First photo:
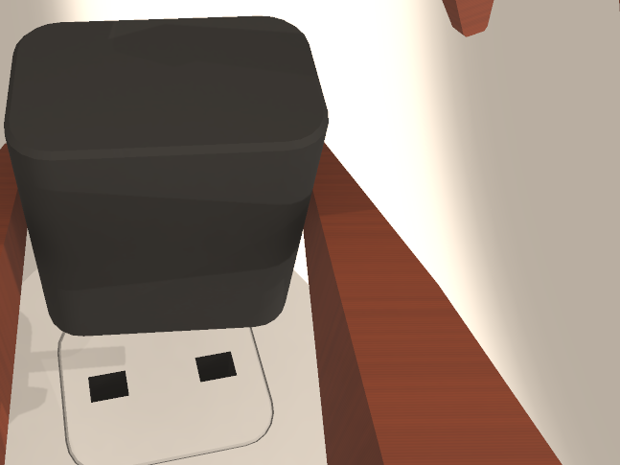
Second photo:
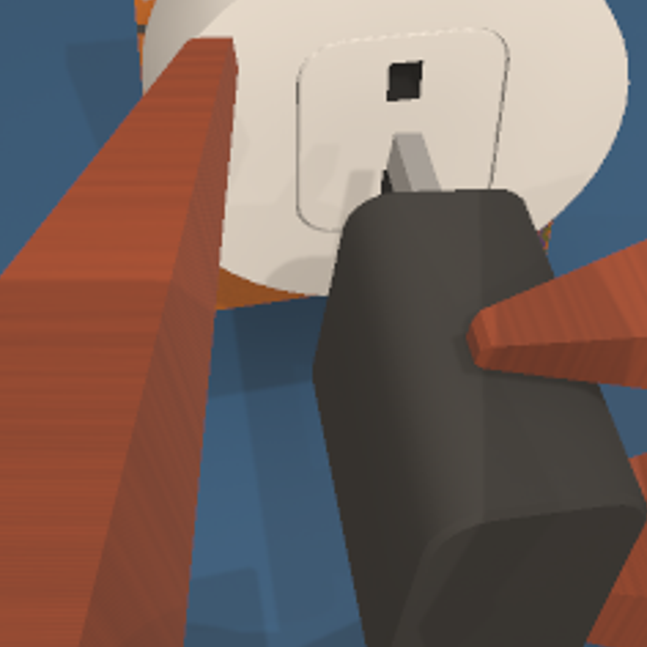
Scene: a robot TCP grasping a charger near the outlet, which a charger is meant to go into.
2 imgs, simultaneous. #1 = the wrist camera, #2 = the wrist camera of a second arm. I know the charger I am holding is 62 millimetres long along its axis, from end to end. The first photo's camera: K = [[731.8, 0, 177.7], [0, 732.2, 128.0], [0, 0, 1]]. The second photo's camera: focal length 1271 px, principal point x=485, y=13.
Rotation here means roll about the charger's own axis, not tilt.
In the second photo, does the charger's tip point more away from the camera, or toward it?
away

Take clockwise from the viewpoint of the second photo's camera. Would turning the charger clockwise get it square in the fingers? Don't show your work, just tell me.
yes

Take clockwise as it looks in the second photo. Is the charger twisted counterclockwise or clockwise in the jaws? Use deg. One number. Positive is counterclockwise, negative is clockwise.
3

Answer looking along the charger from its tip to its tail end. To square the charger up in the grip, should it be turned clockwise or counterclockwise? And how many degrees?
3° counterclockwise
